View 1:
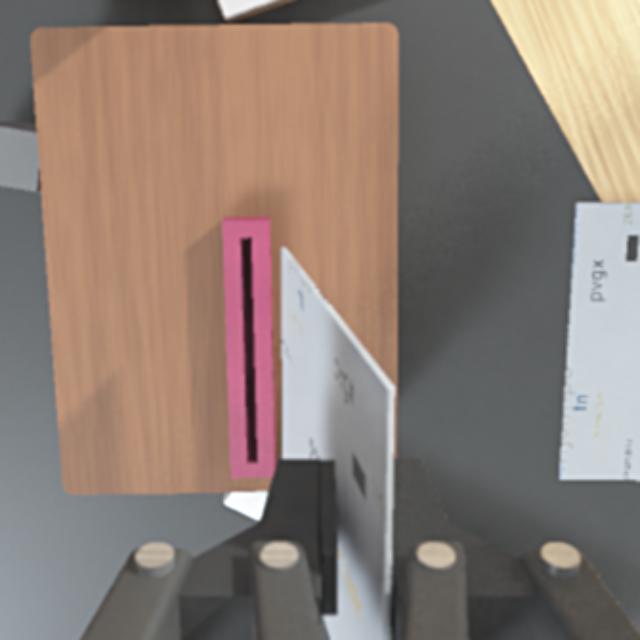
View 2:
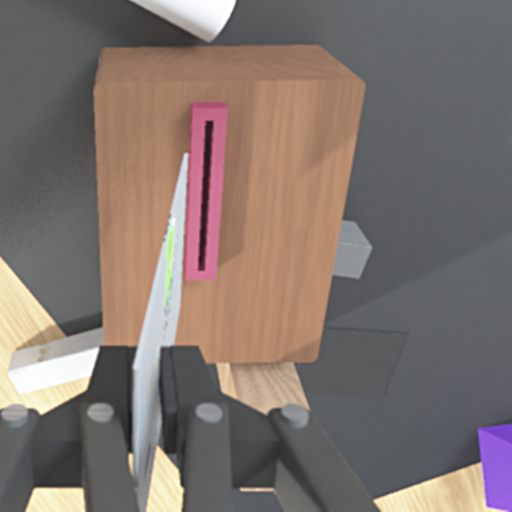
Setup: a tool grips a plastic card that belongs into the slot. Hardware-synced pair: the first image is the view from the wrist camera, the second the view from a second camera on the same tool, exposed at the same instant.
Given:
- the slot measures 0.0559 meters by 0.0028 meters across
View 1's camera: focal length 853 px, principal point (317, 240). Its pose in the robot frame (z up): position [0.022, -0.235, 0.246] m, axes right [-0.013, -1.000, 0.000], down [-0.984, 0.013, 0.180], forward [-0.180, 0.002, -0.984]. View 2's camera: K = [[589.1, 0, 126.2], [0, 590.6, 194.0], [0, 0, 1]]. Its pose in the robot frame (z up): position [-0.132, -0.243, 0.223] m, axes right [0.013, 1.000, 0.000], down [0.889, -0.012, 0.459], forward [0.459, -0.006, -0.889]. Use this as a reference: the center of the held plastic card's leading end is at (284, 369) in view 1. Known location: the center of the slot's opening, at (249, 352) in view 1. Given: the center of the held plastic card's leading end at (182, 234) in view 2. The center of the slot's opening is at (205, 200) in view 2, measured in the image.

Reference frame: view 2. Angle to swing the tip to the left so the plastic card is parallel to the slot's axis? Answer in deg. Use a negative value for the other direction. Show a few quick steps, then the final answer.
Tip at (182, 234)
50 mm back along its center line: (161, 346)
If it were straight, that would be at (200, 348)
The difference has a component of 38.1 px to the left
At about 4.35 px/mm, that's 38.1 / 4.35 = 8.8 mm
Its back end leans asin(8.8 / 50) = 10° that way, so its tip points to the right
Final answer: 10
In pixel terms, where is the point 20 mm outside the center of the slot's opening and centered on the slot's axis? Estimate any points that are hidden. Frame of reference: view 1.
(241, 381)
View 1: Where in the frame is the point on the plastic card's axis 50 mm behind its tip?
(328, 471)
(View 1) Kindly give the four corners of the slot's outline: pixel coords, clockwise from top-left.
(239, 237), (251, 237), (258, 462), (246, 462)
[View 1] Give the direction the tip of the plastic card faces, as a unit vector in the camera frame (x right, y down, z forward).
[-0.18, -0.18, 0.97]
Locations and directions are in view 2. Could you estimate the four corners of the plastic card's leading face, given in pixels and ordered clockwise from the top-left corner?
(184, 157), (187, 157), (180, 302), (177, 302)
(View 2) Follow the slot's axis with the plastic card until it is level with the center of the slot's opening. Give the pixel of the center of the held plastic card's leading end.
(177, 206)
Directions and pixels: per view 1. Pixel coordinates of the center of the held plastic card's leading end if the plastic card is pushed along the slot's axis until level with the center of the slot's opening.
(287, 344)
